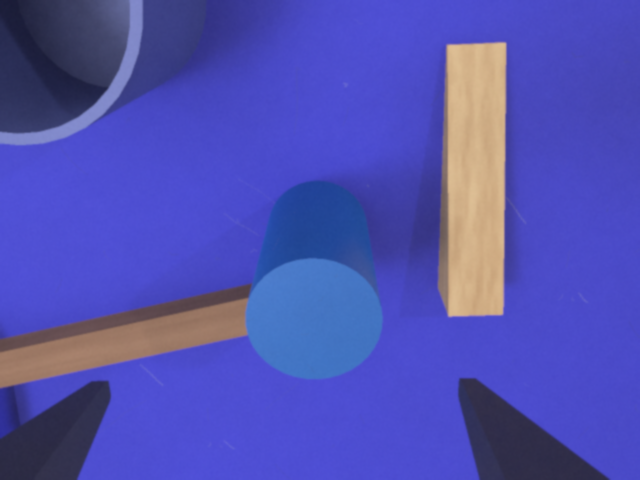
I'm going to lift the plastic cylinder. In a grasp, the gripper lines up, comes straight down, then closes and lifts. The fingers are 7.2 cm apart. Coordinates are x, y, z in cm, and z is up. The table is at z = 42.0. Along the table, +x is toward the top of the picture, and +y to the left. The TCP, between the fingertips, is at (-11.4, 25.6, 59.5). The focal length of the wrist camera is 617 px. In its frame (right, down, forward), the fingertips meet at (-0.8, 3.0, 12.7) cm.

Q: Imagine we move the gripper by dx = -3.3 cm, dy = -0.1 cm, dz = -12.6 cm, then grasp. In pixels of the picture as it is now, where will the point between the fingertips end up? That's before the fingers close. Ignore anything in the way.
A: (306, 272)

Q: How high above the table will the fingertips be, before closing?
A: 4.9 cm

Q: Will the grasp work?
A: Yes

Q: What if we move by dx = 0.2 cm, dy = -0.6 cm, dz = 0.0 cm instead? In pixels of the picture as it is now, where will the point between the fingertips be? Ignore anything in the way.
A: (309, 379)

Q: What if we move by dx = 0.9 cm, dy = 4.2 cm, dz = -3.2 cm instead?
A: (123, 278)

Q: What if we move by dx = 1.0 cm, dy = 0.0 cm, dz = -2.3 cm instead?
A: (288, 295)
